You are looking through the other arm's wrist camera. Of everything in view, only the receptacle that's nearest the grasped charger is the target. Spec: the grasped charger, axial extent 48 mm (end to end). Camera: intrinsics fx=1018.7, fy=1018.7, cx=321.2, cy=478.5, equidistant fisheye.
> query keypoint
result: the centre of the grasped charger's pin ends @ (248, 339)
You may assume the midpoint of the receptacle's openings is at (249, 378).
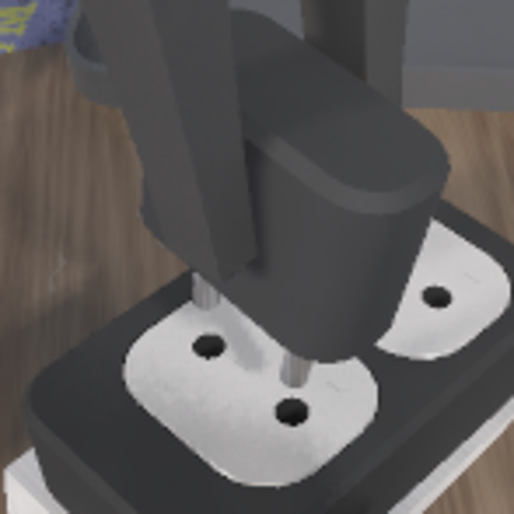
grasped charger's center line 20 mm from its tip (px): (266, 250)
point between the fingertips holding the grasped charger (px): (288, 207)
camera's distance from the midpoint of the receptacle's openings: 16.3 cm
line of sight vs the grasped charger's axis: 38.0°
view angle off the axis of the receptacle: 39.1°
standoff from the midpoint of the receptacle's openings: 1.08 cm
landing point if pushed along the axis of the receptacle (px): (249, 384)
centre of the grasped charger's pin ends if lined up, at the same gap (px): (249, 333)
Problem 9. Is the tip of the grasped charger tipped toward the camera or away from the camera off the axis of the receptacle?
away
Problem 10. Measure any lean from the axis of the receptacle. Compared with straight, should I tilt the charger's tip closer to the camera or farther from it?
Closer to the camera.
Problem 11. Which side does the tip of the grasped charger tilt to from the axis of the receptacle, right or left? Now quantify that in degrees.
7.3° left
